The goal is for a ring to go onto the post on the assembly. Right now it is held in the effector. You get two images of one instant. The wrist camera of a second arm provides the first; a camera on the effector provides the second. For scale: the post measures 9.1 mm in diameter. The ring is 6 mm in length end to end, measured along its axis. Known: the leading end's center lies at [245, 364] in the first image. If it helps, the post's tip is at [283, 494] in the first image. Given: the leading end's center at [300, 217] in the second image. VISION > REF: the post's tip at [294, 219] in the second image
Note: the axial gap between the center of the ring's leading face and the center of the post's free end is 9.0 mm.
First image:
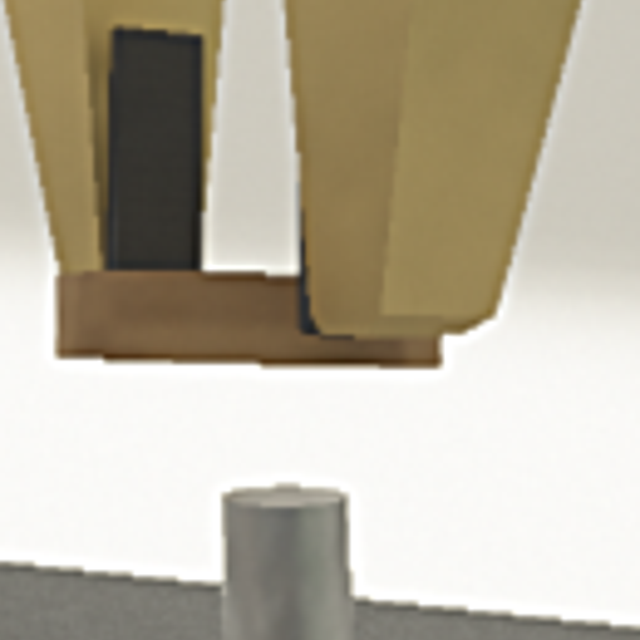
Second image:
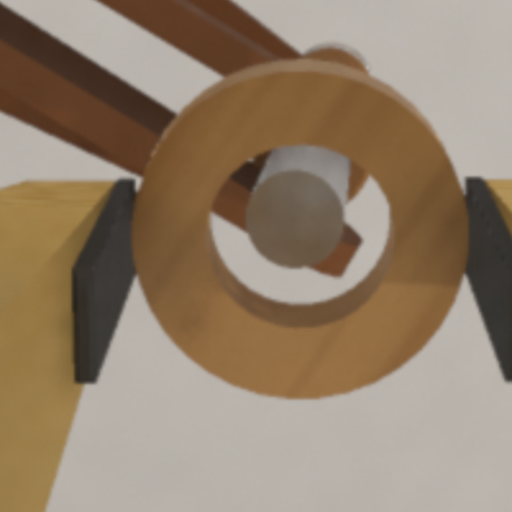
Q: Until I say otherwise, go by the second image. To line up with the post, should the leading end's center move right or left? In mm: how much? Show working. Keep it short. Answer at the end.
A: Leading end at [300, 217], post at [294, 219]
Gap along the axis ≈ 9.0 mm
Pushed straight on, it lands at [305, 197]
Its miss has a component of 10.6 px right
Scale that way ≈ 10.96 px/mm
Offset = 10.6 / 10.96 = 1.0 mm
So: 1.0 mm left

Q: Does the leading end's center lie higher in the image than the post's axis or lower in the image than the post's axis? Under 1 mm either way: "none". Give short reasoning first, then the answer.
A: Leading end at [300, 217], post at [294, 219]
Gap along the axis ≈ 9.0 mm
Pushed straight on, it lands at [305, 197]
Its miss has a component of 22.2 px up in the image
Scale that way ≈ 10.91 px/mm
Offset = 22.2 / 10.91 = 2.0 mm
So: Higher

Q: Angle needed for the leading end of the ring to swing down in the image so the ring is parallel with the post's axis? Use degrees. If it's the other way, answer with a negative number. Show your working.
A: Leading end at [300, 217]
10 mm back along its center line: [300, 252]
If it were straight, that would be at [293, 242]
The difference has a component of 10.3 px down in the image
At about 12.8 px/mm, that's 10.3 / 12.8 = 0.8 mm
Its tail end leans asin(0.8 / 10) = 5° that way, so its leading end points up in the image
So: +5

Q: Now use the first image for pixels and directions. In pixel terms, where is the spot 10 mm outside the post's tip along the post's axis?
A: [277, 349]

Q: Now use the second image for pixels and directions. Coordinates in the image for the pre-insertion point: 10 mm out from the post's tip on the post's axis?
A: [288, 243]

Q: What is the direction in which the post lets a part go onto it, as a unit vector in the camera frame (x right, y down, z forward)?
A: [0.06, -0.03, 1.00]

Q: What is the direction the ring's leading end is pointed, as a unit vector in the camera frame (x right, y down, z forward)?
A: [0.01, -0.11, 0.99]

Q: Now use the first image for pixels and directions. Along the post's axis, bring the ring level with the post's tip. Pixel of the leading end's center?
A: [251, 495]

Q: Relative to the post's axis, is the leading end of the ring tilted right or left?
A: Left

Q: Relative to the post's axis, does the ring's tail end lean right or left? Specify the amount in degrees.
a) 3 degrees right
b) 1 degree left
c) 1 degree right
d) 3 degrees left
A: a
